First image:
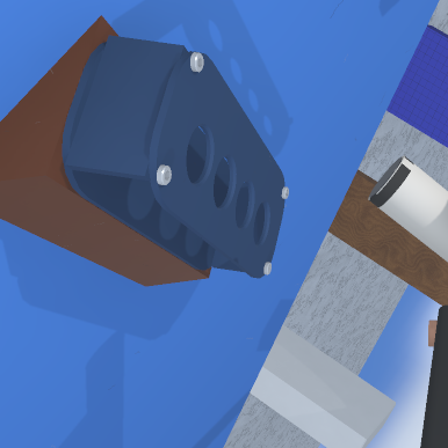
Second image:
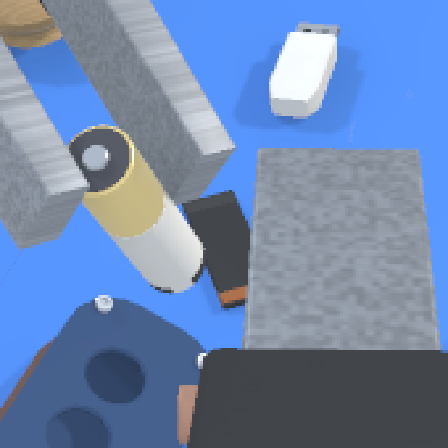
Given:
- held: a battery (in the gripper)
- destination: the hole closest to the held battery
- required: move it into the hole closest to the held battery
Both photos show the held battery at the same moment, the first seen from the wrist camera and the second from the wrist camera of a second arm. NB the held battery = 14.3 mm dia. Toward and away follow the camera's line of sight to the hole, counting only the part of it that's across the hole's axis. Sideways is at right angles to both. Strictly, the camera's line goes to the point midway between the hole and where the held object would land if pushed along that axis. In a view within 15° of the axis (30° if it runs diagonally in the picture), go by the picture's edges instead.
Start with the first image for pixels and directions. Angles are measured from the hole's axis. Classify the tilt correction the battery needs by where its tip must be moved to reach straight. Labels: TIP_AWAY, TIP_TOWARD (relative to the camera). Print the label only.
TIP_AWAY

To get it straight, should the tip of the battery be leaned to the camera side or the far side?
Lean it 16° to the far side.

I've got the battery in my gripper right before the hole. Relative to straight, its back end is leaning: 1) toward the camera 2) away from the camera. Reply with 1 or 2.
2

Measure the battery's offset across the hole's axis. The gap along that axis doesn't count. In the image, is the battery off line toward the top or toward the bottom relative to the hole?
Toward the top

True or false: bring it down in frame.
True

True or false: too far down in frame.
False

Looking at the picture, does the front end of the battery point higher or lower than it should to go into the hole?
higher

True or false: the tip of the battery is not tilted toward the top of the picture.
False

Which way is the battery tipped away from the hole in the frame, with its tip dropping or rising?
rising

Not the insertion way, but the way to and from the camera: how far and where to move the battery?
2 mm farther from the camera

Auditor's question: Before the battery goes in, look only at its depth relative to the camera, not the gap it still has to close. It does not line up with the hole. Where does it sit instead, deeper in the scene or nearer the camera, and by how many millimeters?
Nearer the camera, 2 mm
